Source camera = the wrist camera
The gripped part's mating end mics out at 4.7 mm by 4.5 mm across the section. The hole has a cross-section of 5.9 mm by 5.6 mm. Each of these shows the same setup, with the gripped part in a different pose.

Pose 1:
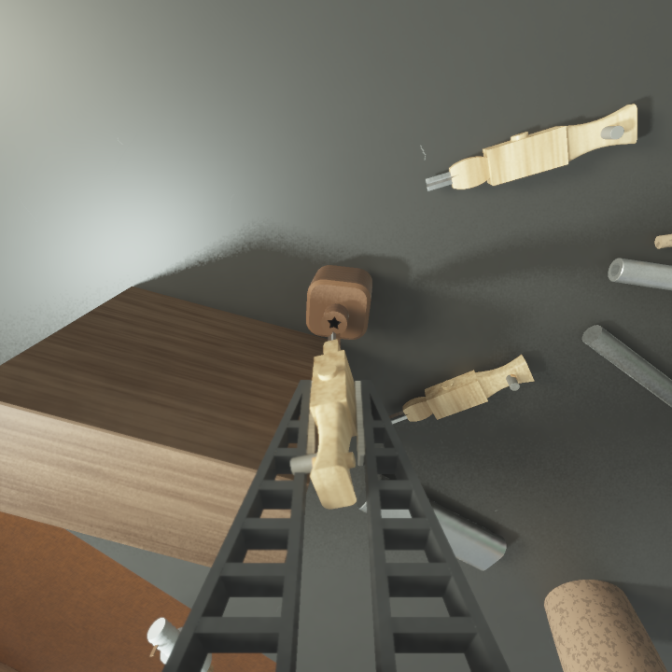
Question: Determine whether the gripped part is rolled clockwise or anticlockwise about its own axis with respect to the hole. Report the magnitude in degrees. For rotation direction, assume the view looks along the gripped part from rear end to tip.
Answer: Anticlockwise, 20°
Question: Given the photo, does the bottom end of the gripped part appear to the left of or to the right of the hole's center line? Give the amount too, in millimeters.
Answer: Right, 1.6 mm
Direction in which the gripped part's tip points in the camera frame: [0.00, -0.47, 0.88]

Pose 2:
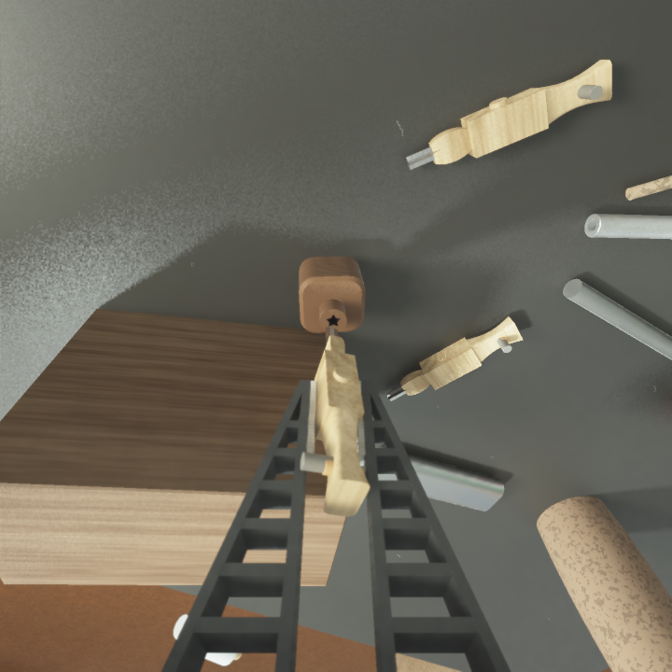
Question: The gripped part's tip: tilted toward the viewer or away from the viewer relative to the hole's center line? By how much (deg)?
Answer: 0°
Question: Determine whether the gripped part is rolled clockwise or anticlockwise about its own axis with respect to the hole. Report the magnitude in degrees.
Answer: Clockwise, 16°
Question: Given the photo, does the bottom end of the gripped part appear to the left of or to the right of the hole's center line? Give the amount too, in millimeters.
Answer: Left, 1.4 mm
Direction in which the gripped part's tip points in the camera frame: [-0.06, -0.55, 0.84]

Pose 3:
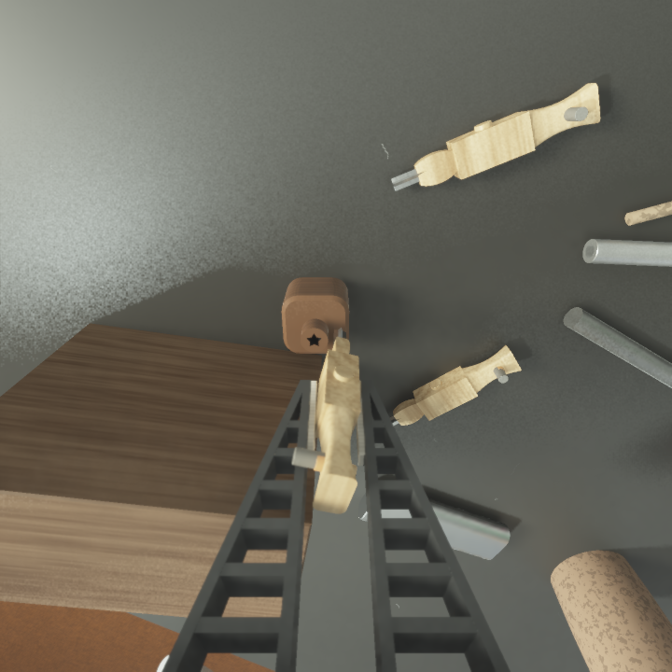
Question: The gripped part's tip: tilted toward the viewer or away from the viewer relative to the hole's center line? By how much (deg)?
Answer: Toward, 3°
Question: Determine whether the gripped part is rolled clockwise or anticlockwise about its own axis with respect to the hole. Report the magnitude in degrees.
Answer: Clockwise, 14°
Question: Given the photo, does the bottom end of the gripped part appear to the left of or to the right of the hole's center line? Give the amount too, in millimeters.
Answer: Right, 9.6 mm
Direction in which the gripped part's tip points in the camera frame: [0.02, -0.51, 0.86]

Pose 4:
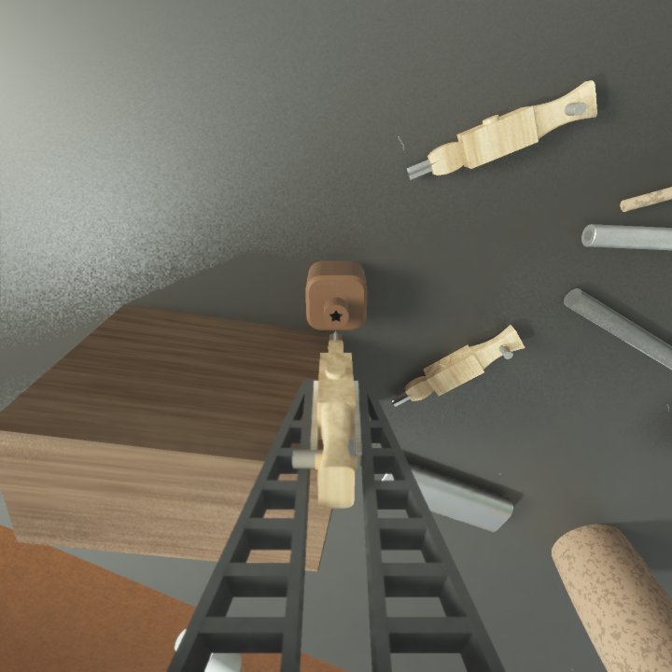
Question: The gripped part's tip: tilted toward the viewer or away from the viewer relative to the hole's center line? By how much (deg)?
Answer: 0°
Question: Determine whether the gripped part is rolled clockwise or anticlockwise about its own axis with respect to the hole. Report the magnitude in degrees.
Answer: 0°
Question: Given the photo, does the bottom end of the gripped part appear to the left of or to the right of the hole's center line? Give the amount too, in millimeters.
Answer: Left, 0.1 mm
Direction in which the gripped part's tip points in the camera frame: [0.00, -0.47, 0.88]

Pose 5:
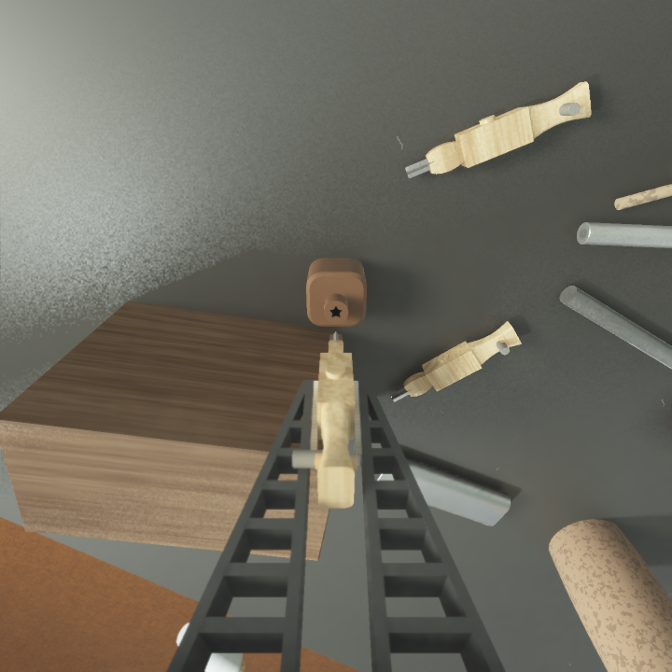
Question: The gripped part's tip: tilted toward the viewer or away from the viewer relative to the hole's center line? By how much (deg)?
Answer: 0°
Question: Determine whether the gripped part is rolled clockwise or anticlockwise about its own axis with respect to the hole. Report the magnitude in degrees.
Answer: 0°
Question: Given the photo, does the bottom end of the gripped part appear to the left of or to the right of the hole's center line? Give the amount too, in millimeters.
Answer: 0.0 mm
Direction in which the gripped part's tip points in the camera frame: [0.00, -0.47, 0.88]

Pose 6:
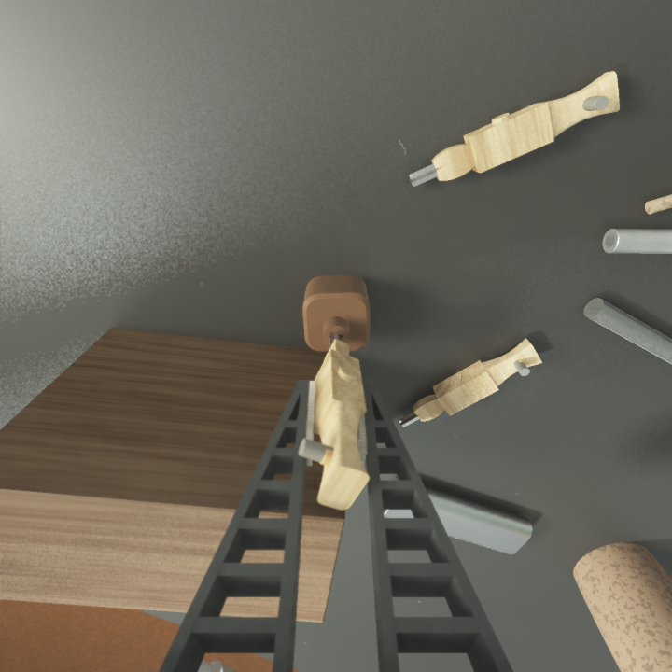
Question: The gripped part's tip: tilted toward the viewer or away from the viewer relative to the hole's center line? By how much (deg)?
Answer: 0°
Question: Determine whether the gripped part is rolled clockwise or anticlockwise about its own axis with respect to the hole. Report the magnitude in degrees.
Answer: Clockwise, 27°
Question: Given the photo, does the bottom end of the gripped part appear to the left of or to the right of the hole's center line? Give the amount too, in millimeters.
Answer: Left, 0.6 mm
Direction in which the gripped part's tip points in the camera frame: [-0.03, -0.47, 0.88]

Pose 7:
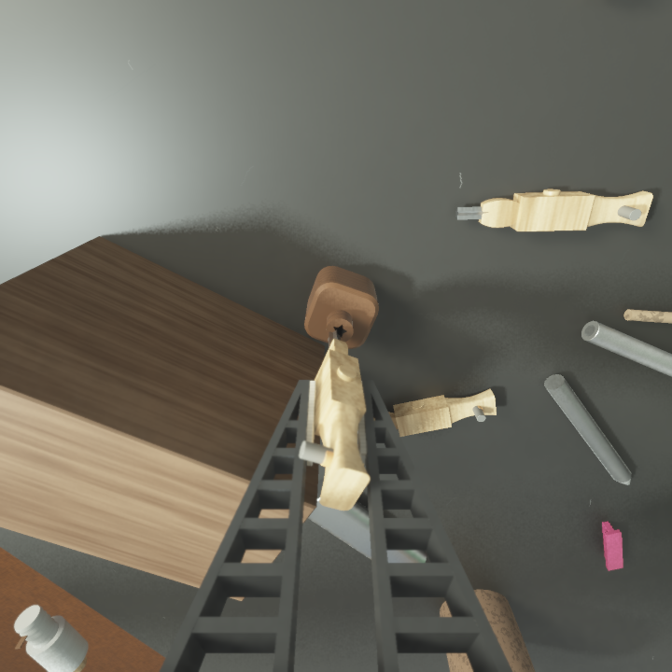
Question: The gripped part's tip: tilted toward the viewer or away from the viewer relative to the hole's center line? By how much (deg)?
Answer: Toward, 1°
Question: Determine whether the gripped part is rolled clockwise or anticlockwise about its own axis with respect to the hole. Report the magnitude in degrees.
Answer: Clockwise, 2°
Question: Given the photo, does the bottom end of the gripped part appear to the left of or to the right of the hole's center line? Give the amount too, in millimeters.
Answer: Left, 2.3 mm
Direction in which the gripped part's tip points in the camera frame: [-0.04, -0.48, 0.88]

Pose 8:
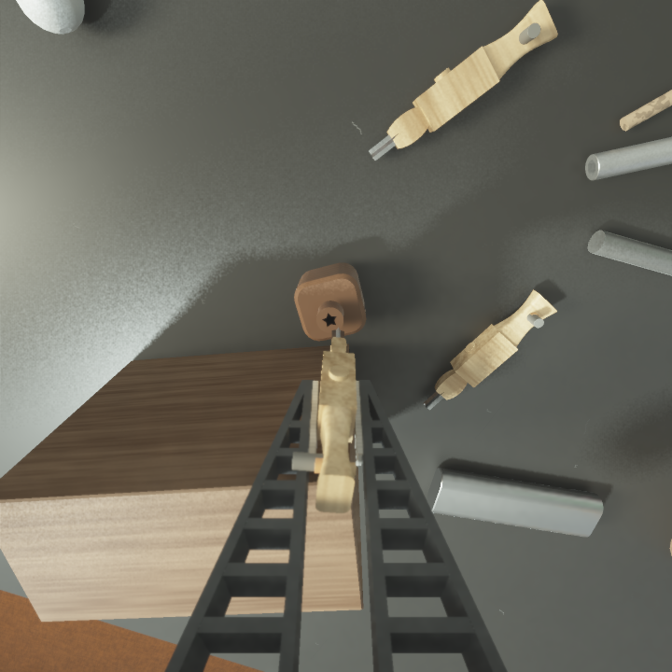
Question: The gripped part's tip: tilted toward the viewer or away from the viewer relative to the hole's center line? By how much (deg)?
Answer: Toward, 8°
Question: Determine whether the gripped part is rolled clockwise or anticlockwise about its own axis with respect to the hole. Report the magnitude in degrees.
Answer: Clockwise, 20°
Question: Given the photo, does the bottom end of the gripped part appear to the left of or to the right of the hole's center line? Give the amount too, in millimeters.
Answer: Right, 3.5 mm
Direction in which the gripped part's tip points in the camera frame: [0.02, -0.51, 0.86]
